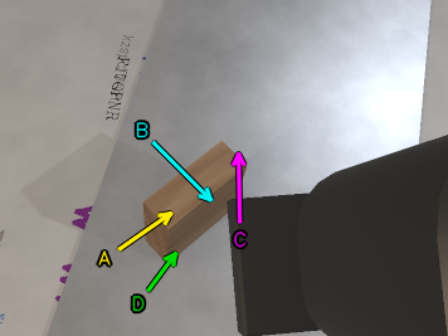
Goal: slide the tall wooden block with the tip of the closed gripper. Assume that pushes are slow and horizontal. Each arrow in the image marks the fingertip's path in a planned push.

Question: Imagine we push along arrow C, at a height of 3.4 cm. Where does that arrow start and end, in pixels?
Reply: From (239, 221) to (238, 154)

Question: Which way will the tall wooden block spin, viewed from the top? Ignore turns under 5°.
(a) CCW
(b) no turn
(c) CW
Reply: a
